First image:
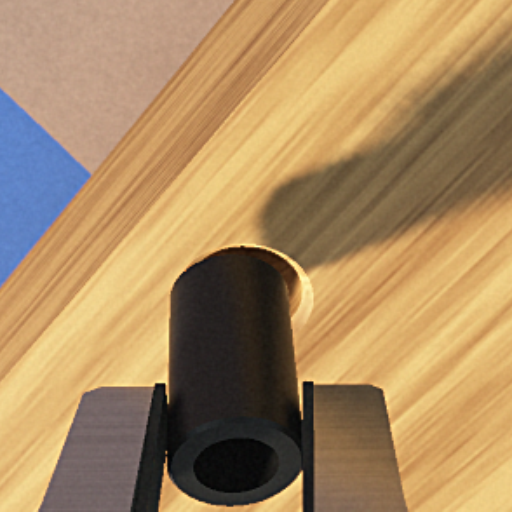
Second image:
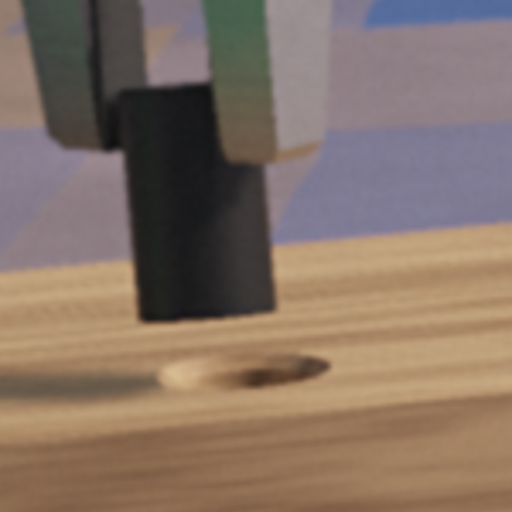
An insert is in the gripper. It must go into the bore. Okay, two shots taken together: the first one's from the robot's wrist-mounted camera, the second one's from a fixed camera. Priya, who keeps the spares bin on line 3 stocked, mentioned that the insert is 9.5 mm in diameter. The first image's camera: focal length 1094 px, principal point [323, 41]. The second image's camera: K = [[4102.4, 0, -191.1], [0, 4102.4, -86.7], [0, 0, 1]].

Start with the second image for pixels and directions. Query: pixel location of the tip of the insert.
[207, 316]

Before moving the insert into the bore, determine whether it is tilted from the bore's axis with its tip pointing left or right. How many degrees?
Right, 1 deg

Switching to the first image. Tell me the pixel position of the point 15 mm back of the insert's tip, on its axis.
[236, 458]

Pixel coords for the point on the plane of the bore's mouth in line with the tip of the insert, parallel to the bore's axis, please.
[232, 260]

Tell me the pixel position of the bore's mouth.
[244, 298]

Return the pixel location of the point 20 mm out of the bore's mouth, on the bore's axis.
[230, 494]

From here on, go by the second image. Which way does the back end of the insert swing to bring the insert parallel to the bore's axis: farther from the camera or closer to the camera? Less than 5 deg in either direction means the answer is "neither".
Closer

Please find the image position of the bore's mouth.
[244, 371]

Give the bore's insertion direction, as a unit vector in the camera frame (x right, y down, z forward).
[0.08, 0.99, 0.09]

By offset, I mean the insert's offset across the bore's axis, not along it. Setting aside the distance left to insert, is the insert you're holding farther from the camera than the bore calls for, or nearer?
Nearer

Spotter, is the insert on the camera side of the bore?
Yes

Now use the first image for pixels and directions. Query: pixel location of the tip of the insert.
[229, 298]

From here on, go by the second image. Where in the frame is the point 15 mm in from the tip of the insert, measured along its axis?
[187, 92]

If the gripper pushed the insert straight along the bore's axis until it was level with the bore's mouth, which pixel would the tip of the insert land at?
[212, 384]

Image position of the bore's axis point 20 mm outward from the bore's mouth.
[222, 79]
